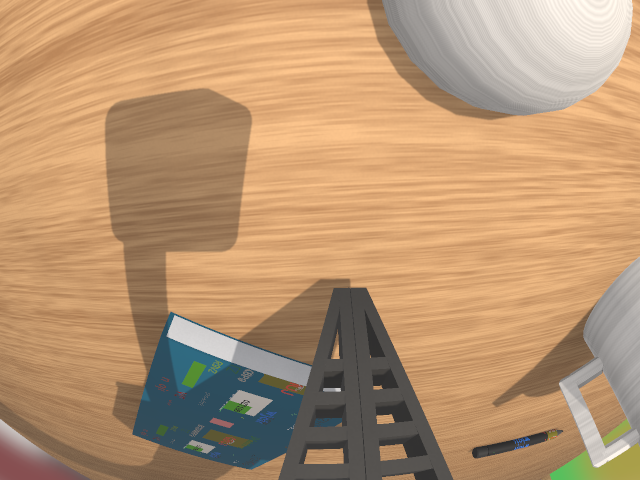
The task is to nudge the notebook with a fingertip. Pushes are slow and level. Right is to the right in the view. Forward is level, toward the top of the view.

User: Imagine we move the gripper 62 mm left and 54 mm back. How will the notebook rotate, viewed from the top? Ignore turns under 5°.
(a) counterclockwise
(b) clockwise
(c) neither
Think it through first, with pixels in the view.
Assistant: The push goes from (348, 297) to (204, 378).
In the view, it goes mostly left.
The center of mass is at (222, 420). Projected to the push's height, it's at (221, 424).
The push's line passes above the center of mass.
Pushing left, above the center of mass, turns it counterclockwise.
Answer: a
